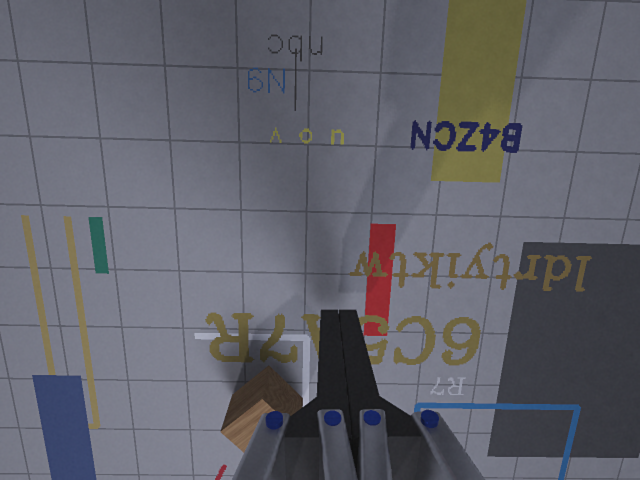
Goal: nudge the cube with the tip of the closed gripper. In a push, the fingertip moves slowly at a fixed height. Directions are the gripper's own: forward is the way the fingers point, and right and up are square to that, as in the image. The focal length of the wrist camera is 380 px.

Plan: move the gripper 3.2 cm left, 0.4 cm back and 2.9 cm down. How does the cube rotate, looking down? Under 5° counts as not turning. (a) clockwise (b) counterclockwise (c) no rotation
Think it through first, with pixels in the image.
The push goes from (338, 331) to (262, 393).
In the image, it goes mostly left.
The center of mass is at (264, 413). Projected to the push's height, it's at (263, 419).
The push's line passes above the center of mass.
Pushing left, above the center of mass, turns it counterclockwise.
Answer: b
